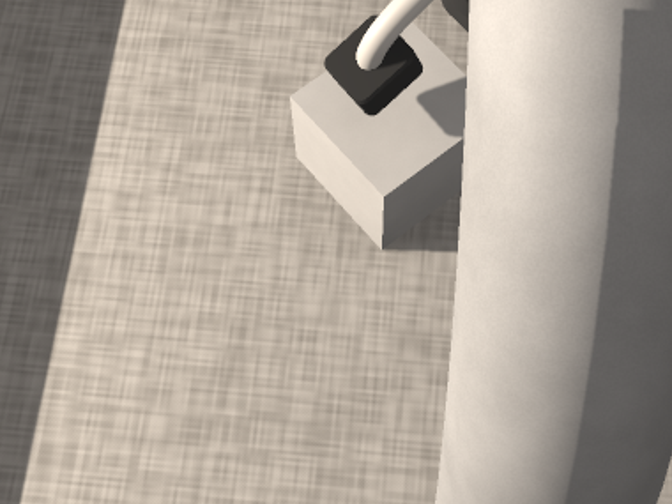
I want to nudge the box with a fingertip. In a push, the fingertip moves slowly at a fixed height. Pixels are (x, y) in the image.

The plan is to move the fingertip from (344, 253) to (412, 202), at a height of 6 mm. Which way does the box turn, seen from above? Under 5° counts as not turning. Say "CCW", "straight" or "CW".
CCW
